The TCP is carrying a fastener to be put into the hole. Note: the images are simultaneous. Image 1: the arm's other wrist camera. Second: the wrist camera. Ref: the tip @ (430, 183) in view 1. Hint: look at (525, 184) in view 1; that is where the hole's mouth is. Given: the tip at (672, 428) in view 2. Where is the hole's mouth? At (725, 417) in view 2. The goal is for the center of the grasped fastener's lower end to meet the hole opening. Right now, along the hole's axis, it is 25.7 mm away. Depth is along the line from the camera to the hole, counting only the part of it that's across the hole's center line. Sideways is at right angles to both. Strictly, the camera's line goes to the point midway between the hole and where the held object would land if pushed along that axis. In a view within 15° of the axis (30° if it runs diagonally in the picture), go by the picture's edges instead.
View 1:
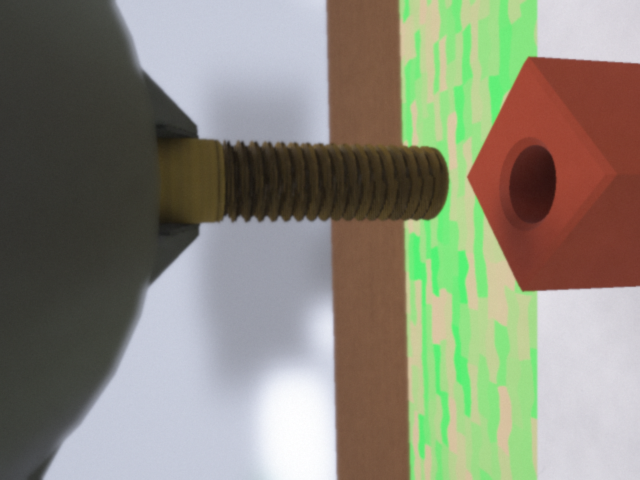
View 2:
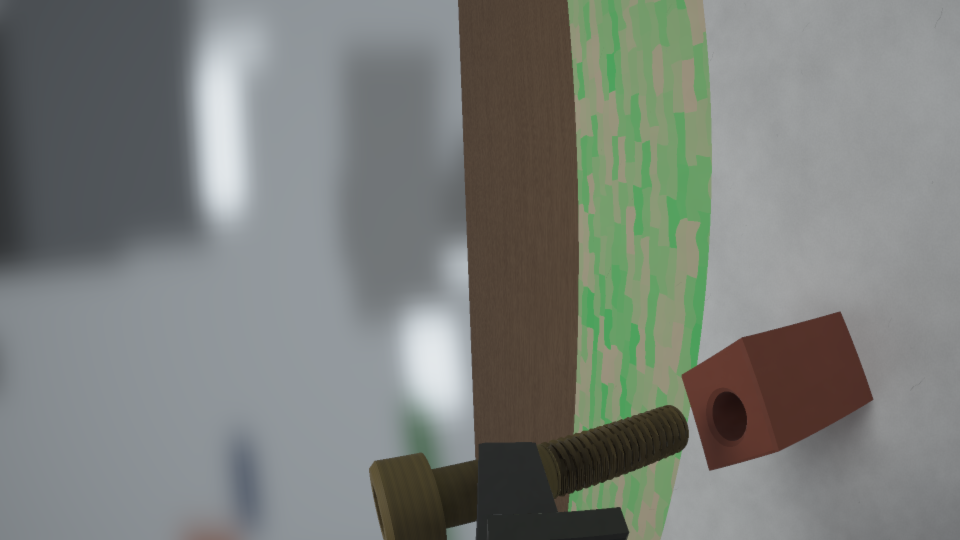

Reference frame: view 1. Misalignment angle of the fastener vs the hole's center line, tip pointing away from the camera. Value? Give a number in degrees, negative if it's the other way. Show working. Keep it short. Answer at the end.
If it were straight, the fastener would be seen about 66° from end-on
It's seen about 60° from end-on
Its tail end leans 66 - 60 = 6° towards the camera, so its tip points away from the camera
So: 6
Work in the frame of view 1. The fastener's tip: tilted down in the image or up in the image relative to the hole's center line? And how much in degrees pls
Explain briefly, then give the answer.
Tip at (430, 183)
50 mm back along its center line: (243, 181)
If it were straight, that would be at (241, 182)
The difference has a component of 0.9 px up in the image
At about 4.17 px/mm, that's 0.9 / 4.17 = 0.2 mm
Its tail end leans asin(0.2 / 50) = 0° that way
So: 0°
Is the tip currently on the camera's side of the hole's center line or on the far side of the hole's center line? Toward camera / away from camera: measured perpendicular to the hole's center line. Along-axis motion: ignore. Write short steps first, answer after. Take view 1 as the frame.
View 1: tip at (430, 183), hole at (525, 184)
View 2: tip at (672, 428), hole at (725, 417)
Let g be the gap along the axis, d the offset away from view 1's camera, and s the offset downward in view 1
s ≈ -0.1 mm
In view 1 it looks 23.3 mm out along the axis: 0.83 g + 0.56 d = 23.3
In view 2 it looks -2.6 mm across the axis (down is positive): -0.7 d + 0.72 s = -2.6
Solving: g = 25.6 mm, d = 3.6 mm
So: Far side
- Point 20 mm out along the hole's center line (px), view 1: (456, 184)
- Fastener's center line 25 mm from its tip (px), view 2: (621, 447)
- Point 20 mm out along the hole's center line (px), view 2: (689, 429)
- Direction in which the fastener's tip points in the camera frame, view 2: [0.94, -0.10, 0.32]
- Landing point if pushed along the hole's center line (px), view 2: (720, 413)
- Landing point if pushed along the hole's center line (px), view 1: (517, 184)
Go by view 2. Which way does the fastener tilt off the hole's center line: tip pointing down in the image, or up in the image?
Up
